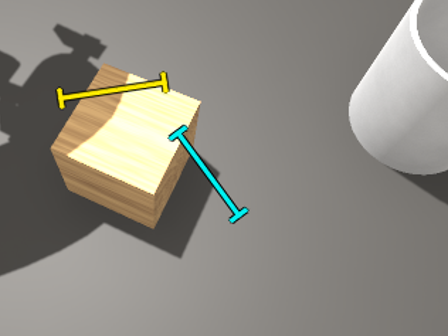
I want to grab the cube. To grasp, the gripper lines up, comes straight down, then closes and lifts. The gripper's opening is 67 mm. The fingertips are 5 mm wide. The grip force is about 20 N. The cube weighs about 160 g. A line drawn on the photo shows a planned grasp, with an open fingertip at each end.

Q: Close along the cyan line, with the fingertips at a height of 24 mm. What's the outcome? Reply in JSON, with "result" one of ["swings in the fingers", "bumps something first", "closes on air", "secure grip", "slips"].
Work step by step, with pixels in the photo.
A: Open fingertips: [178, 133] and [238, 215]
Way in: a finger hits the cube at [177, 102].
Answer: {"result": "bumps something first"}
